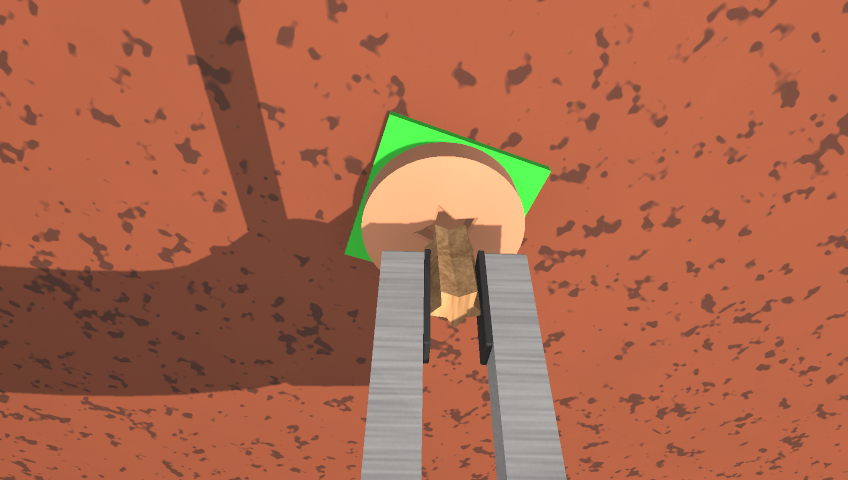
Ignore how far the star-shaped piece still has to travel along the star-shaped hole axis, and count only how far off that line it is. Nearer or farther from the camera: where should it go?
nearer

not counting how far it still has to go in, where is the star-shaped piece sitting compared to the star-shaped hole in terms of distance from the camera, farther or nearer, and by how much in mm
farther, 0.9 mm

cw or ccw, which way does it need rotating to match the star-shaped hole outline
cw

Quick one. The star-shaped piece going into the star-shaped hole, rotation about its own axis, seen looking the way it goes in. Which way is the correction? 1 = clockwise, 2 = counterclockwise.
1

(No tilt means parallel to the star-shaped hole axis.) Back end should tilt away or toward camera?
toward

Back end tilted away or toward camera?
away

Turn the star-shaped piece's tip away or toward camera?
away
